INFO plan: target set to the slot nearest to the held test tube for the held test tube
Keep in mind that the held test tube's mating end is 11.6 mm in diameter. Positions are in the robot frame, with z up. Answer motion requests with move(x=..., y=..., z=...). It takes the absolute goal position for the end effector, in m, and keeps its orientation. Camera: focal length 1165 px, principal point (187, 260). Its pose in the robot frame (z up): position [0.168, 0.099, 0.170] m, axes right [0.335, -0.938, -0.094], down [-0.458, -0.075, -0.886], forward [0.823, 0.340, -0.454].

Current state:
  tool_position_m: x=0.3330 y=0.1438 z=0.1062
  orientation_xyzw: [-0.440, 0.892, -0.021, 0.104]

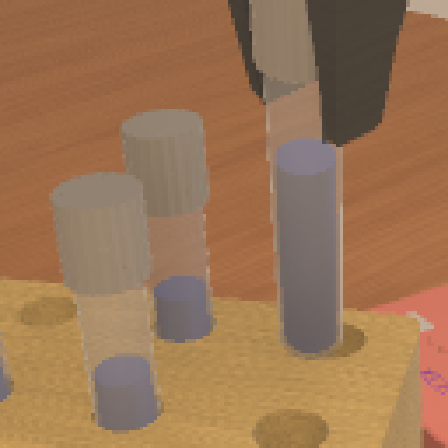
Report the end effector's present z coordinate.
0.1062 m
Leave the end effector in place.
move(x=0.3330, y=0.1438, z=0.1062)
